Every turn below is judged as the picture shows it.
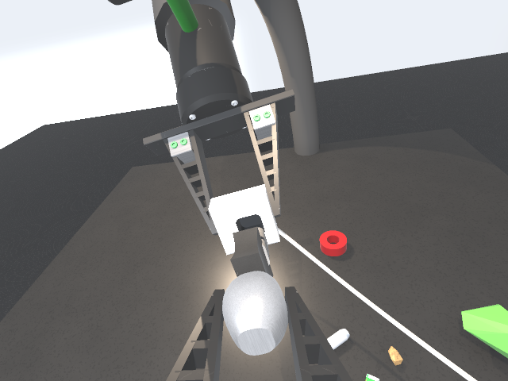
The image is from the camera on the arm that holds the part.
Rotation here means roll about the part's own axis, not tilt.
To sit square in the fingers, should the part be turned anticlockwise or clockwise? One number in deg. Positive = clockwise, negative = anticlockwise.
15
